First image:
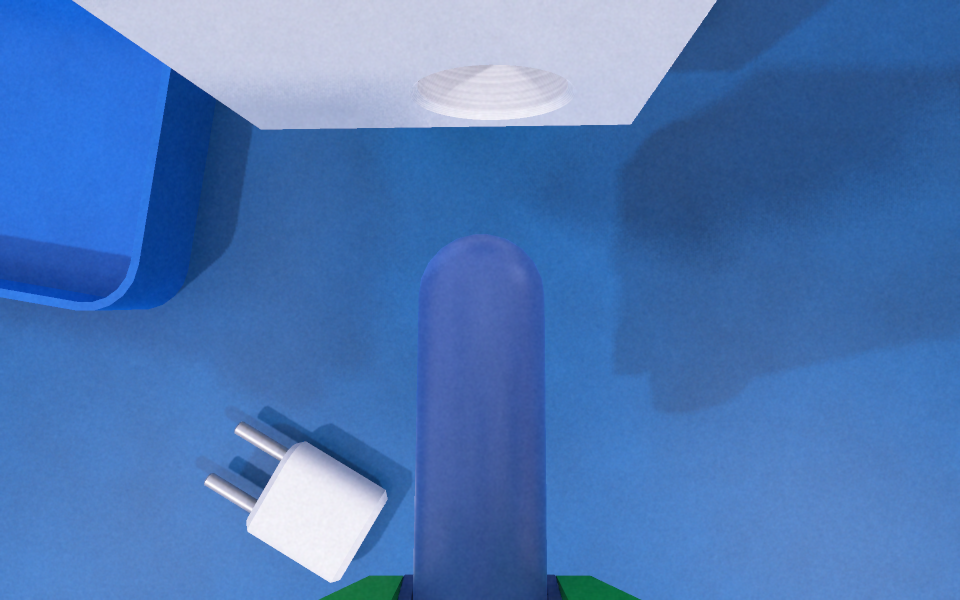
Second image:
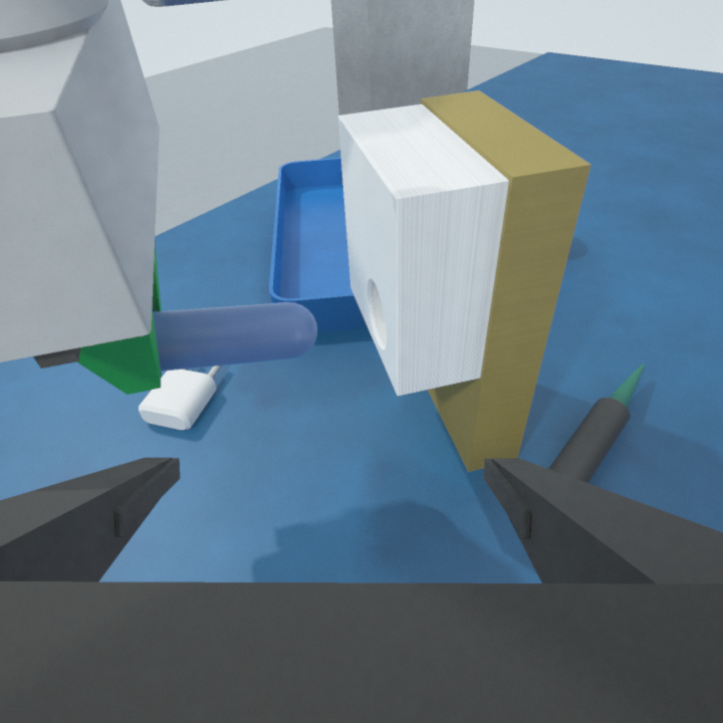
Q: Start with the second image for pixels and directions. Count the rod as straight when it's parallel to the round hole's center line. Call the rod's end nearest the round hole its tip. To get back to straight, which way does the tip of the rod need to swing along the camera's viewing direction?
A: Toward the camera

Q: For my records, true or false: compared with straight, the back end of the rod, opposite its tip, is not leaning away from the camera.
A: True

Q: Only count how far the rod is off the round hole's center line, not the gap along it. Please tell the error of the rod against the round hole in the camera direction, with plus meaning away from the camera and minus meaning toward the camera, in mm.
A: +3.4 mm

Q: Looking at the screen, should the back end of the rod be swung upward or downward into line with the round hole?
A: downward

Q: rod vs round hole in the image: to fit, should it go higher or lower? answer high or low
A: high
